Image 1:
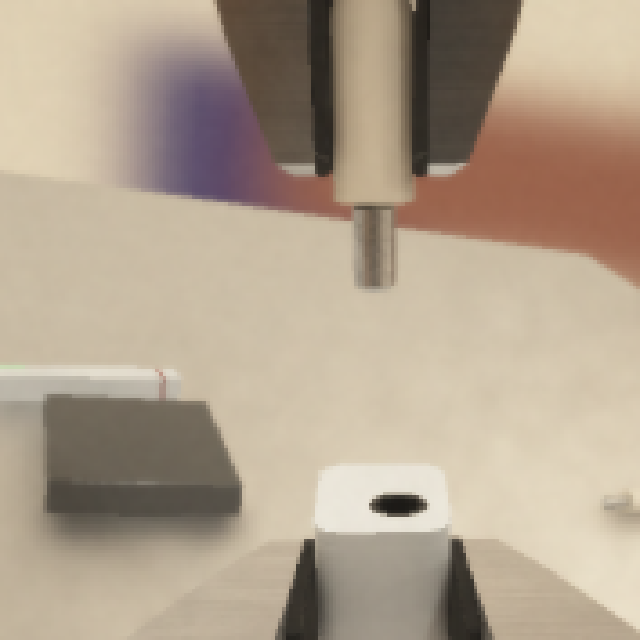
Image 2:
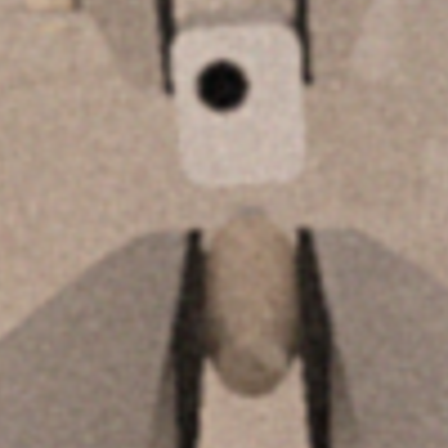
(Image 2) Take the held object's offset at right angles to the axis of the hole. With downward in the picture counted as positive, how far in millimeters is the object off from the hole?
+11.8 mm
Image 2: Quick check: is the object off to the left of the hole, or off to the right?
It's off to the right.
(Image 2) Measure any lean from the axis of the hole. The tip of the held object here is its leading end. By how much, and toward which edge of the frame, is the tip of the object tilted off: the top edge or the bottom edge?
2° toward the top edge
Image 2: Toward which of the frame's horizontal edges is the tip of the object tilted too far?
Toward the top edge
